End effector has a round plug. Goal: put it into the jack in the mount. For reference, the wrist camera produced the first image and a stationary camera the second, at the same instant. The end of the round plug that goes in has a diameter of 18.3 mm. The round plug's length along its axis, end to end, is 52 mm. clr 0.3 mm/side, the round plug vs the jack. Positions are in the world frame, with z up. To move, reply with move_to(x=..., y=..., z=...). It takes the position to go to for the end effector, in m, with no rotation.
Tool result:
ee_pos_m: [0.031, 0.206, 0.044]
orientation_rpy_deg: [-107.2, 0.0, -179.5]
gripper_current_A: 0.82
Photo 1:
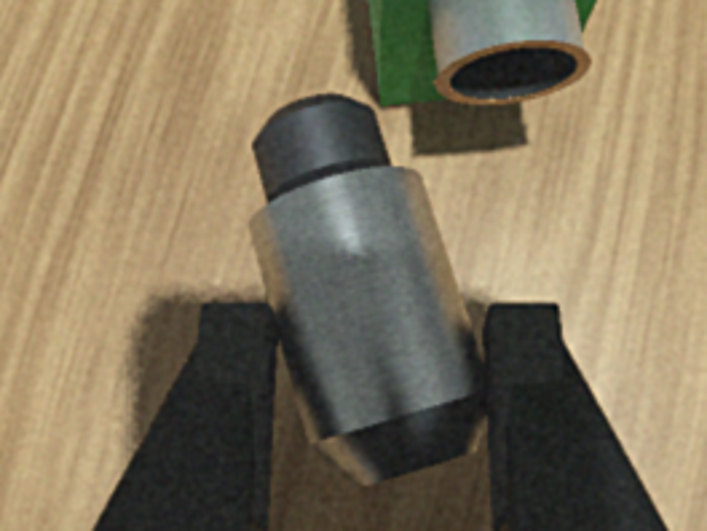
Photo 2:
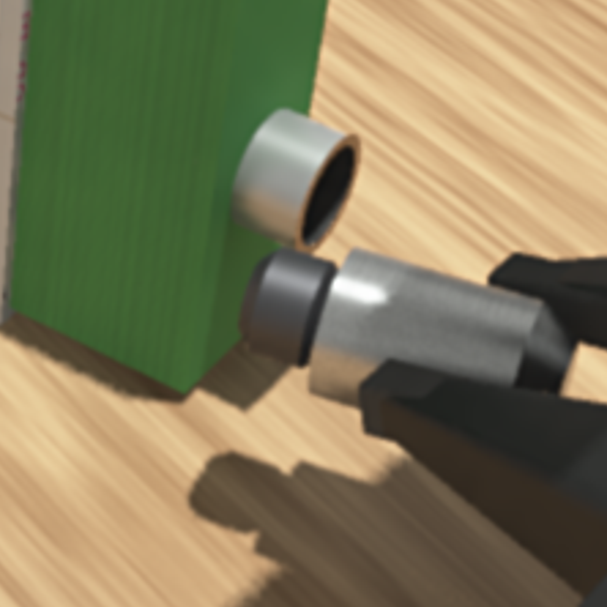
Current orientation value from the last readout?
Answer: [-107.2, 0.0, -179.5]
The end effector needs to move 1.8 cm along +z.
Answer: move_to(x=0.031, y=0.206, z=0.062)
